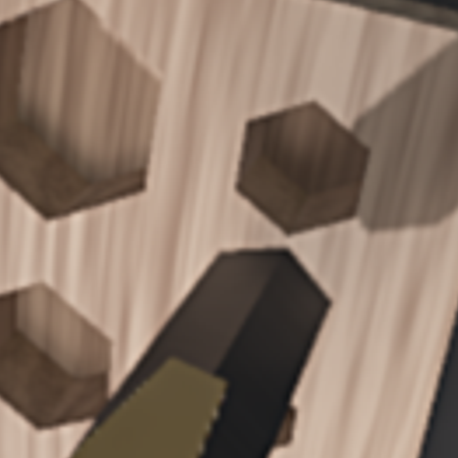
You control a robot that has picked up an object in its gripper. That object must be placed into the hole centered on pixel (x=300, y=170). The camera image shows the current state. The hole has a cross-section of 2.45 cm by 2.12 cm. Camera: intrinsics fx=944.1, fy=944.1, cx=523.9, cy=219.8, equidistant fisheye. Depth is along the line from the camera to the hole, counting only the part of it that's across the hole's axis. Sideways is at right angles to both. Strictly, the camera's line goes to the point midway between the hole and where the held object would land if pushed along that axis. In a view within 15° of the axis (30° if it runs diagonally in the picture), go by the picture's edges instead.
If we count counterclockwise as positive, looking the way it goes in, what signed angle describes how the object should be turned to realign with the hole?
10.9°

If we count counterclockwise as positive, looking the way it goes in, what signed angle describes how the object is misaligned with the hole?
-10.9°

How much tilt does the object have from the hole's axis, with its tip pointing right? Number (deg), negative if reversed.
+2.1

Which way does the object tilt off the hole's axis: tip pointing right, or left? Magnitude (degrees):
2.1 degrees right

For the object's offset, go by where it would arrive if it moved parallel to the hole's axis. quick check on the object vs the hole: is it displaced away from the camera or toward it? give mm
away from the camera, 15.5 mm

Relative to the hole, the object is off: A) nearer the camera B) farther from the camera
B

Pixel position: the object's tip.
(264, 305)

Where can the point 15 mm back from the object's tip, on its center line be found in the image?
(238, 350)

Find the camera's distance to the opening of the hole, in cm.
15.7 cm

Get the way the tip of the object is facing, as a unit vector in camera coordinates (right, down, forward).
[-0.01, -0.34, 0.94]

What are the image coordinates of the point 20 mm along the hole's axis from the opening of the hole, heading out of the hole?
(276, 211)

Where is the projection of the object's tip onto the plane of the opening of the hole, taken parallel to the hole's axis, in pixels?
(286, 258)

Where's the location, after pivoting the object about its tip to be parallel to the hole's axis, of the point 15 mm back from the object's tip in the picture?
(242, 352)
